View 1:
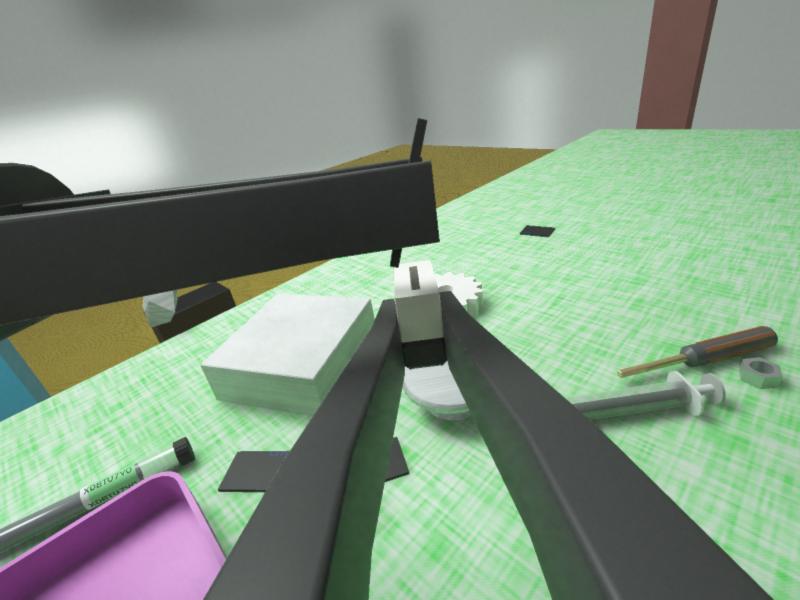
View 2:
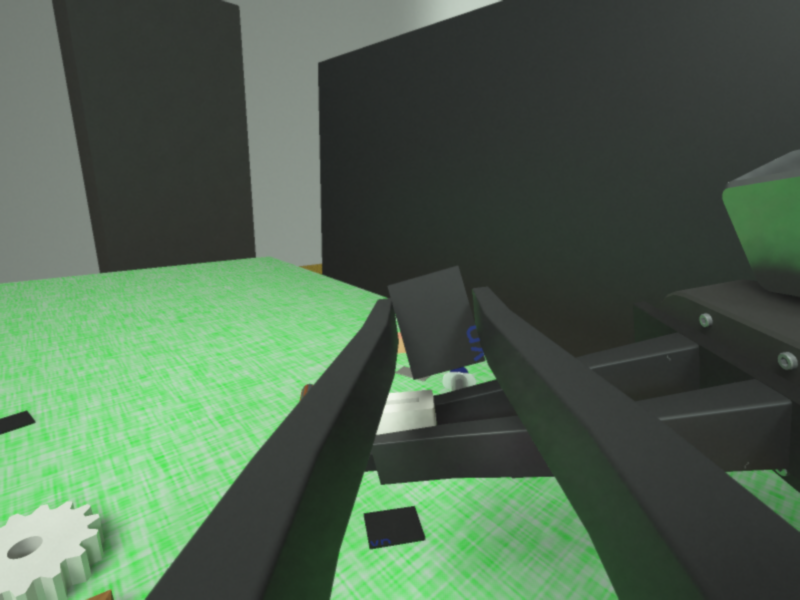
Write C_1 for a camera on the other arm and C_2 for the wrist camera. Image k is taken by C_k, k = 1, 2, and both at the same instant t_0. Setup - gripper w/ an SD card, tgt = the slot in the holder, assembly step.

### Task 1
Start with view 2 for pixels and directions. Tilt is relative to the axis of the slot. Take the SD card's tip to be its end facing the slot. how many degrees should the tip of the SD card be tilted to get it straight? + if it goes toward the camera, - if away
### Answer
-20°
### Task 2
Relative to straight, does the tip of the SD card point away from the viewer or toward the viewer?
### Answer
toward
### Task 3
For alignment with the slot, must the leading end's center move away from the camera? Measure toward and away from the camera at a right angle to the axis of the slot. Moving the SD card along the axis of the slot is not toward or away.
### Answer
yes
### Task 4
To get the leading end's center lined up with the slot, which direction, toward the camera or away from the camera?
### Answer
away
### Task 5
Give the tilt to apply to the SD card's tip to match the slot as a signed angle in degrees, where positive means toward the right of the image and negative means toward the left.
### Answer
-8°
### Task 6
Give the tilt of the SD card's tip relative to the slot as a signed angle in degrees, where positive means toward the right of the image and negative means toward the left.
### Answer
+8°
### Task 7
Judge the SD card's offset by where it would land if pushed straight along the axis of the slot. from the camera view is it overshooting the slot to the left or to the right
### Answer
to the right
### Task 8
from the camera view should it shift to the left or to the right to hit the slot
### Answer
to the left
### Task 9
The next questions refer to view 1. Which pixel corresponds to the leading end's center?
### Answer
(394, 262)
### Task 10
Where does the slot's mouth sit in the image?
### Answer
(414, 276)
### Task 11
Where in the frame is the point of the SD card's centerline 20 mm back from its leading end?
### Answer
(409, 181)
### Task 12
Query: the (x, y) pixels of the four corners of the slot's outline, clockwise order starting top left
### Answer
(408, 266), (417, 265), (421, 289), (411, 290)
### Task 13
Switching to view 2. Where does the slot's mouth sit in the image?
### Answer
(383, 403)
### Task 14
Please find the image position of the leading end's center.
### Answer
(449, 370)
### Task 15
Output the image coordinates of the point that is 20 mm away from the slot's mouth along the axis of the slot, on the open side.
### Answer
(374, 350)
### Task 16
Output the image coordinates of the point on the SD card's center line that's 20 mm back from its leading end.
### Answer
(432, 310)
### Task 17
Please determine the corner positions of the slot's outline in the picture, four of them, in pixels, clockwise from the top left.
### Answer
(348, 404), (418, 397), (418, 401), (347, 408)
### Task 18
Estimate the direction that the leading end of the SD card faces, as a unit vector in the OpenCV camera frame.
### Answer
[0.27, 0.96, -0.06]
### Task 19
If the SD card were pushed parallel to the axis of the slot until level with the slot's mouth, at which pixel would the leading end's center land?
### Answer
(452, 403)
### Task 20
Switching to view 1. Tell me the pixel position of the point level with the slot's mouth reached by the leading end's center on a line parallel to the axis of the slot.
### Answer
(400, 306)
